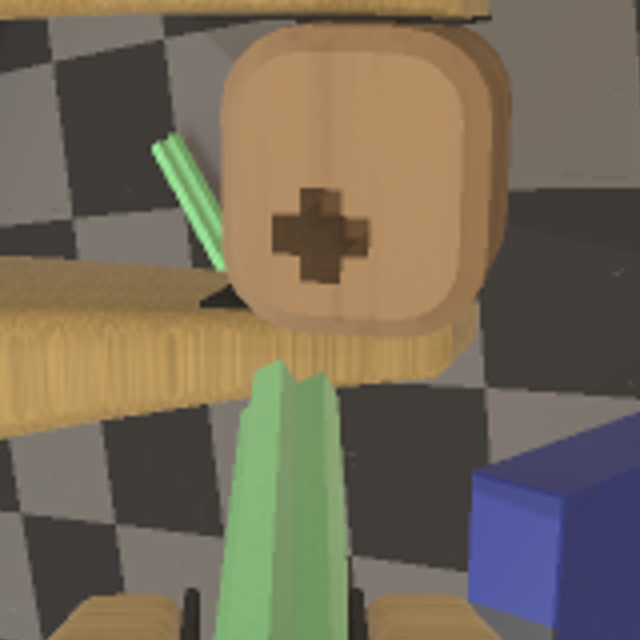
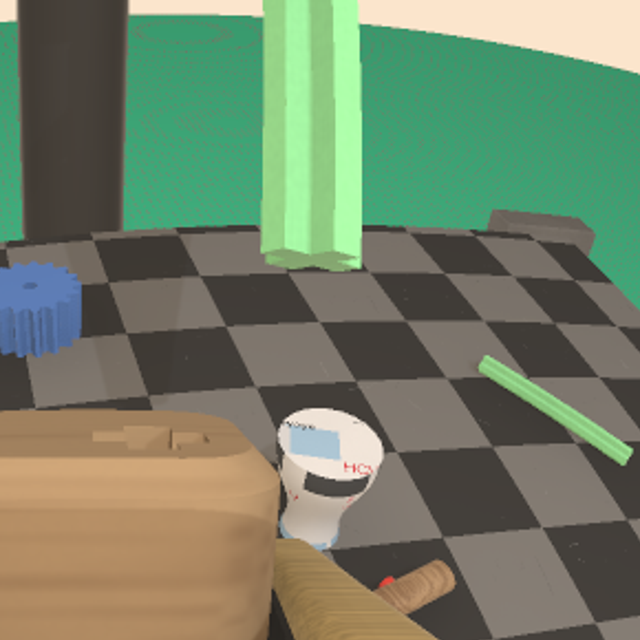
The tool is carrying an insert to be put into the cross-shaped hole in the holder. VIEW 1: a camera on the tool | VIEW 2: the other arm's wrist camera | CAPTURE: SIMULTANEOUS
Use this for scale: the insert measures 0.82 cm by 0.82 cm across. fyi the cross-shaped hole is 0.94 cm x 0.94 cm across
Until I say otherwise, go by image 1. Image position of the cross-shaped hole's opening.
(320, 236)
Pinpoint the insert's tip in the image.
(289, 403)
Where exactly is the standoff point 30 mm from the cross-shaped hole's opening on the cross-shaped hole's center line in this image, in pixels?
(246, 301)
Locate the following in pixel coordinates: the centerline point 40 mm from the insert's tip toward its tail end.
(283, 597)
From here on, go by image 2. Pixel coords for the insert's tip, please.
(311, 260)
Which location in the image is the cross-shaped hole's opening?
(150, 436)
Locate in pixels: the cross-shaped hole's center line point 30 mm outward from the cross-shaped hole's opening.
(154, 69)
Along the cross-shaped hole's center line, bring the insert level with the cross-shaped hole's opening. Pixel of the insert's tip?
(302, 440)
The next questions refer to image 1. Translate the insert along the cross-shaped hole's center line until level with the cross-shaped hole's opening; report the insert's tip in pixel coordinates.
(321, 362)
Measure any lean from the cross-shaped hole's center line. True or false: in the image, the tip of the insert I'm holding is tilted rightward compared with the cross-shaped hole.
False
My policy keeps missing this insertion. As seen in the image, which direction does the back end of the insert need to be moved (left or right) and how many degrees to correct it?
Left, 11.5 degrees
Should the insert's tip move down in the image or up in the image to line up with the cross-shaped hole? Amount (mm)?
up, 12.7 mm
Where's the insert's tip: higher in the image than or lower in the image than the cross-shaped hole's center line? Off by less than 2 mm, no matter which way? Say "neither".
lower
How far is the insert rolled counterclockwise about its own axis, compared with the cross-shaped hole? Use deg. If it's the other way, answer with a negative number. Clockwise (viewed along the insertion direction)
+27.2
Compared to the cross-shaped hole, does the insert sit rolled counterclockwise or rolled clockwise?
counterclockwise
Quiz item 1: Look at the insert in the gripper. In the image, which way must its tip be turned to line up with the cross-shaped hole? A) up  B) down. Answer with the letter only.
B
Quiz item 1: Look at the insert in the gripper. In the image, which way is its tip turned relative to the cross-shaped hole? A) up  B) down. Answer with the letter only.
A
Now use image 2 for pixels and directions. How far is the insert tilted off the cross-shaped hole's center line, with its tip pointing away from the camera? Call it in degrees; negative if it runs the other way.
-11.8
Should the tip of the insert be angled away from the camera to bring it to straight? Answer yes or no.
yes
